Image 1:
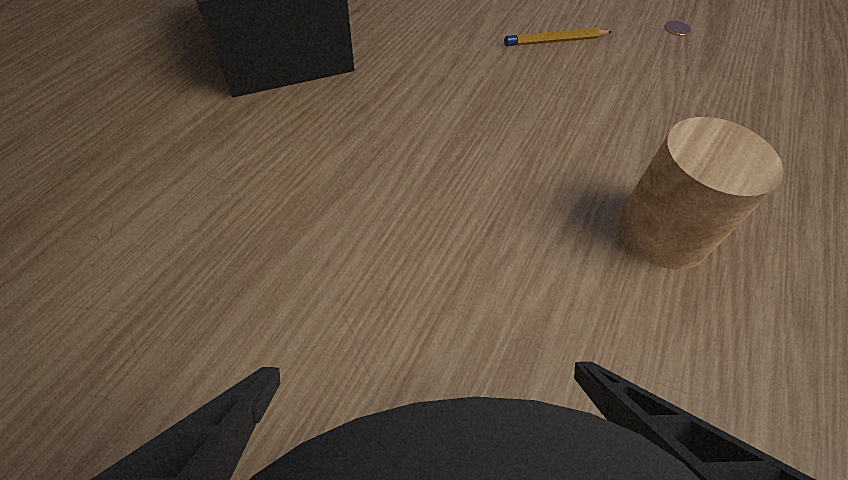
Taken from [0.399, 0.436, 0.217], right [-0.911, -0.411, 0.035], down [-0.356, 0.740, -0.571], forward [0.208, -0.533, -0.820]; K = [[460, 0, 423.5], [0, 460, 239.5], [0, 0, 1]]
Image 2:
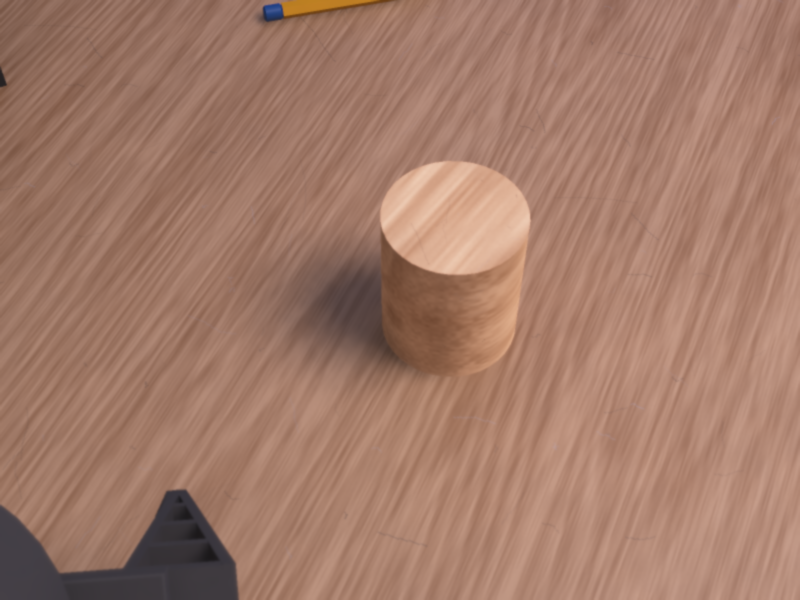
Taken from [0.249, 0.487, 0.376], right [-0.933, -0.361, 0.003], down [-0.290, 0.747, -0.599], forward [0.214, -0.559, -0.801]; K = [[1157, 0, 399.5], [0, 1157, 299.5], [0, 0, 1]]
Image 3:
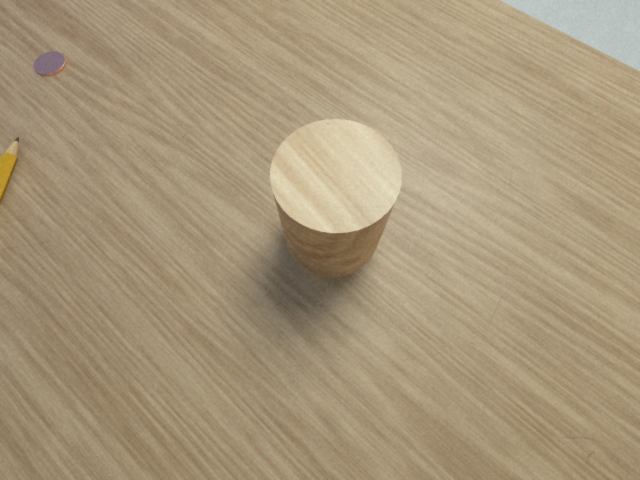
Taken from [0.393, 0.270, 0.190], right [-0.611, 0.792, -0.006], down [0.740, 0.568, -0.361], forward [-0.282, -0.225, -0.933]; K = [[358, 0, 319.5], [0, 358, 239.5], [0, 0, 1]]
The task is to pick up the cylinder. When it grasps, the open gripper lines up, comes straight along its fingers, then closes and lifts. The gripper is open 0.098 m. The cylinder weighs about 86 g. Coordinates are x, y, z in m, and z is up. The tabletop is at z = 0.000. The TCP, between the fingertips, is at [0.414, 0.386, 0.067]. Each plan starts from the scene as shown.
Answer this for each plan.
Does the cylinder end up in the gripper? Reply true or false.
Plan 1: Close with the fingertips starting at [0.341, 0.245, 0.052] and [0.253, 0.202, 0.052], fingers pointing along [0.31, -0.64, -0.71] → false
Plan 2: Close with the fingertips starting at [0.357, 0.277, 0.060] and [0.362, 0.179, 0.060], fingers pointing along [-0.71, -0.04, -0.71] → false
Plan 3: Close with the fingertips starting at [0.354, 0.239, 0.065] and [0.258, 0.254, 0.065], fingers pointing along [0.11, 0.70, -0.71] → false
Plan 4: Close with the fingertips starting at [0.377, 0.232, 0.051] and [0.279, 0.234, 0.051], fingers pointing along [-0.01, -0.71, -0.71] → true
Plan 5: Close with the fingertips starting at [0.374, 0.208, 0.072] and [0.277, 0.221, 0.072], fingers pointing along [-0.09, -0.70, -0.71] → false
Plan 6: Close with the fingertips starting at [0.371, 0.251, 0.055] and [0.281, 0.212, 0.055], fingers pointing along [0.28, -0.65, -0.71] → true
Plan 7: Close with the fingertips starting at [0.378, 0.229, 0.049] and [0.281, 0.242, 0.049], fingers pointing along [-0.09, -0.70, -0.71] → true
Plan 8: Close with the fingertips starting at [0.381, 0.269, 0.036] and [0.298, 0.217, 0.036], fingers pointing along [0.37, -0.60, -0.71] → true
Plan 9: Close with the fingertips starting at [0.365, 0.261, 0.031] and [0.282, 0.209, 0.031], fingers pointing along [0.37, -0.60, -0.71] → true
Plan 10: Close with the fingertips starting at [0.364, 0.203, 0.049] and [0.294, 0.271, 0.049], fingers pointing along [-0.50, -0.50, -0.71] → true
